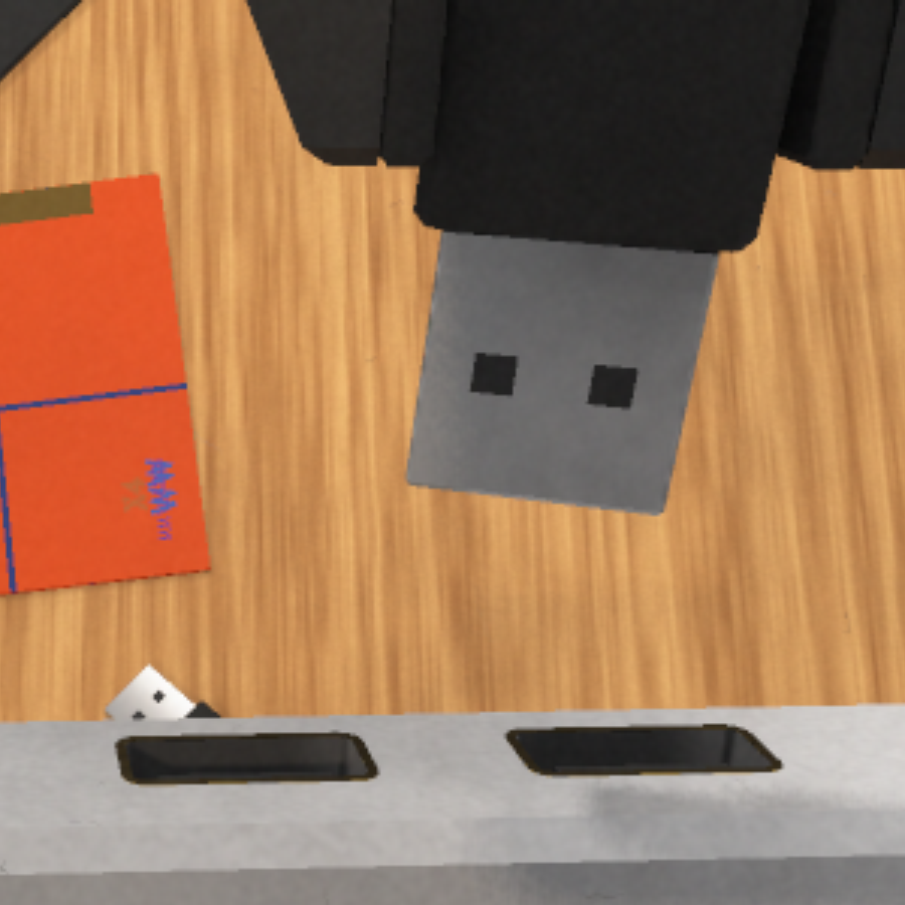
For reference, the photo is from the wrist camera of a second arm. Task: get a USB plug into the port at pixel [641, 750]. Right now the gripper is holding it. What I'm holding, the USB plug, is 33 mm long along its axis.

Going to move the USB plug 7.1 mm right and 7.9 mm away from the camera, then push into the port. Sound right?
Not yet. Tilt the USB plug's back end 3 deg left, pivoting on its tip. Twist it 20 deg counterclockwise, as seen from its back end. Then make that move, and slide it straight in.
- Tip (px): (533, 490)
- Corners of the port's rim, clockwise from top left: (512, 733), (735, 729), (775, 767), (541, 772)
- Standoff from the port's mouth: 16.2 mm
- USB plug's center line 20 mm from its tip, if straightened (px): (592, 37)
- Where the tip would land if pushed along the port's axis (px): (494, 790)
